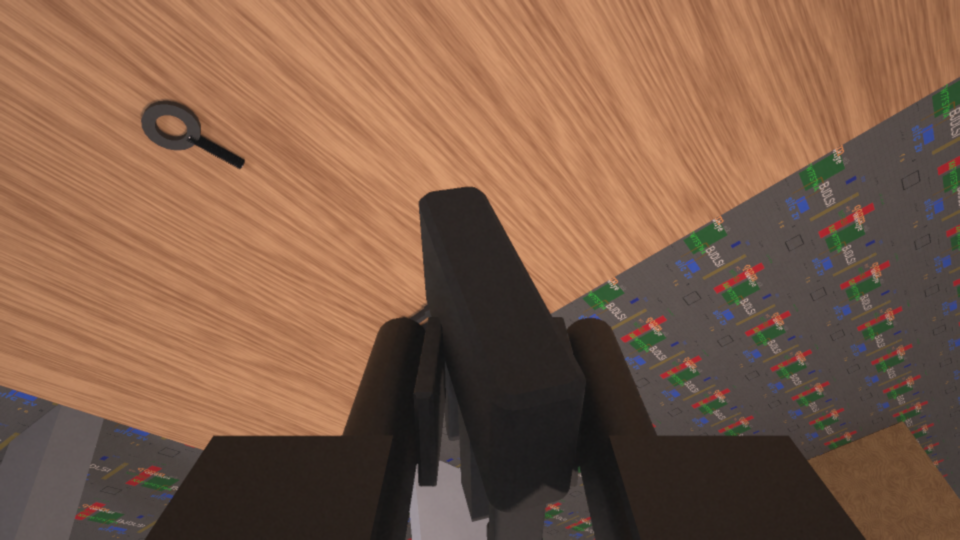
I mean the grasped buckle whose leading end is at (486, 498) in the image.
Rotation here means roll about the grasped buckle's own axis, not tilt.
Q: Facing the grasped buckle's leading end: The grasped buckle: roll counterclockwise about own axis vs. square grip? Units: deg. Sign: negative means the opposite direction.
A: -15.5
